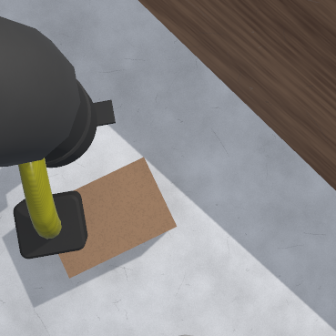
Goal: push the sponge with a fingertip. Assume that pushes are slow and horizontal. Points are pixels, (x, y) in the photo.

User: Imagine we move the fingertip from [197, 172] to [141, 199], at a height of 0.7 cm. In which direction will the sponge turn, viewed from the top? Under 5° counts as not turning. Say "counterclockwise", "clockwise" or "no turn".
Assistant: no turn
